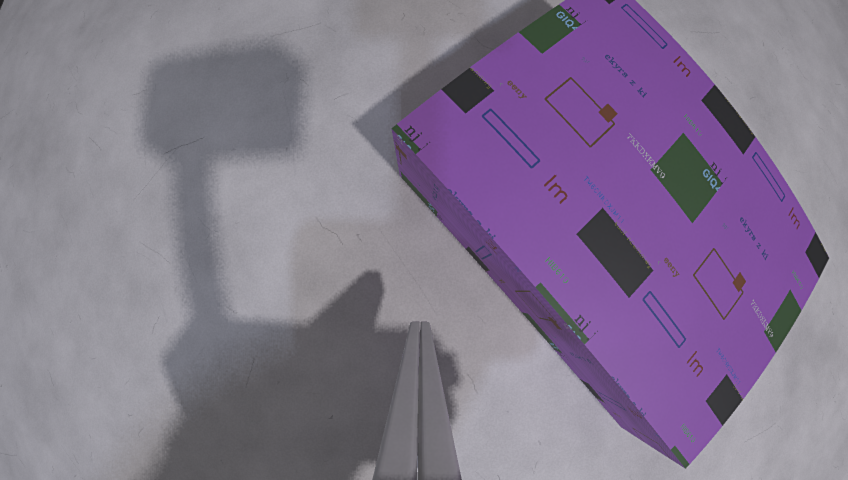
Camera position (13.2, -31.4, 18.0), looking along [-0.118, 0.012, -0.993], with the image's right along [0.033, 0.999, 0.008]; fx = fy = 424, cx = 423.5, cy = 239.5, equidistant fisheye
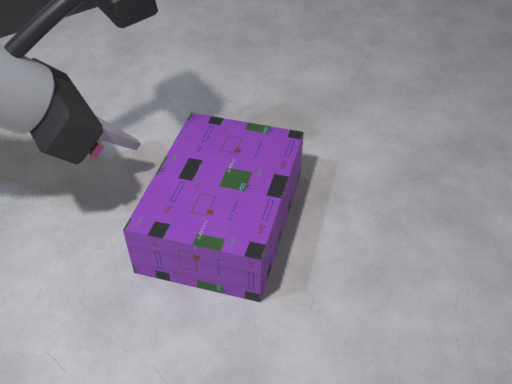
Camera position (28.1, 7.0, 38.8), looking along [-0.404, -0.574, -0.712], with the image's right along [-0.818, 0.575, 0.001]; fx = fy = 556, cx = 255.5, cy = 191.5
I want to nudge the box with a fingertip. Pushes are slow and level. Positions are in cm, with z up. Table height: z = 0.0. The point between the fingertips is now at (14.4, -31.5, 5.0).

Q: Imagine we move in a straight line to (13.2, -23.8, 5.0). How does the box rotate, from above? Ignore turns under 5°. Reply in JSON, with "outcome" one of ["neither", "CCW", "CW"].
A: {"outcome": "CCW"}
